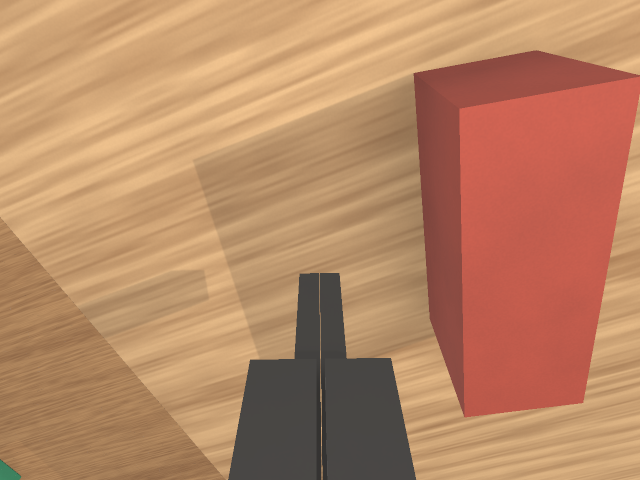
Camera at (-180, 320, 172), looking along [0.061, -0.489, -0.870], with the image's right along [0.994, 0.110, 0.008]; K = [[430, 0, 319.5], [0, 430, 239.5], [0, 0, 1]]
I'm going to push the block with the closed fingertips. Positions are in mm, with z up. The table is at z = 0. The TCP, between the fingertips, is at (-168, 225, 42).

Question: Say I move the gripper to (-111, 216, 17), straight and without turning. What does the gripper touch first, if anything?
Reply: The block

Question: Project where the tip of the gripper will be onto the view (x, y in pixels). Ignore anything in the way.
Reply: (446, 285)

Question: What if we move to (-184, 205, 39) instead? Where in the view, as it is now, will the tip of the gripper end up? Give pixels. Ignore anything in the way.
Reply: (275, 325)

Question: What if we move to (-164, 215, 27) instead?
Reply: (327, 291)

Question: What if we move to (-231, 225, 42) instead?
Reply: (148, 276)

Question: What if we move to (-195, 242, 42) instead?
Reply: (247, 245)
